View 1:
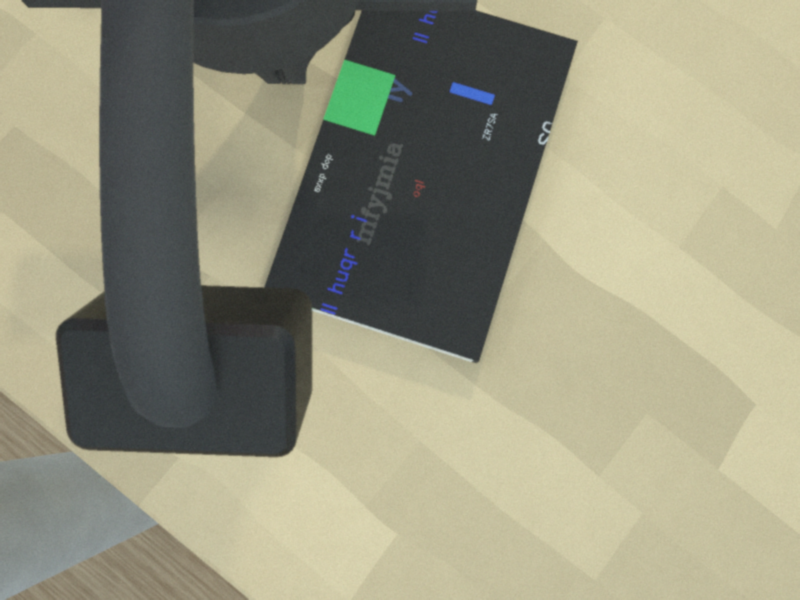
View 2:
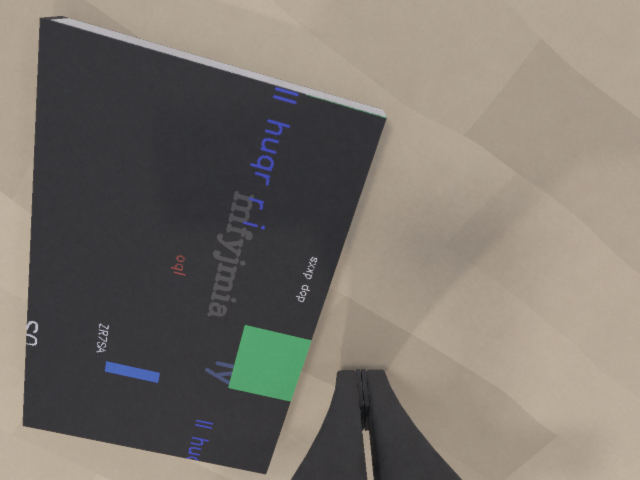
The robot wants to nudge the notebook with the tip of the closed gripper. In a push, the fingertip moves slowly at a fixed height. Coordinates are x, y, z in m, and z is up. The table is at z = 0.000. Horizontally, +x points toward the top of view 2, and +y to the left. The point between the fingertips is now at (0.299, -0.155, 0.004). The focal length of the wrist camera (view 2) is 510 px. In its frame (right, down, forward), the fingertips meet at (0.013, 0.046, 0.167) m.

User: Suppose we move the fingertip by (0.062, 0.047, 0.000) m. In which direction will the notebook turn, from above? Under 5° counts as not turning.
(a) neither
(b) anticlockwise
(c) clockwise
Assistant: b

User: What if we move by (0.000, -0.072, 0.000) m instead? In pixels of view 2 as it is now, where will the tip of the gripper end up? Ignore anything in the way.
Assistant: (581, 381)

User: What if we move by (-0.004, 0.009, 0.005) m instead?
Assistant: (334, 400)
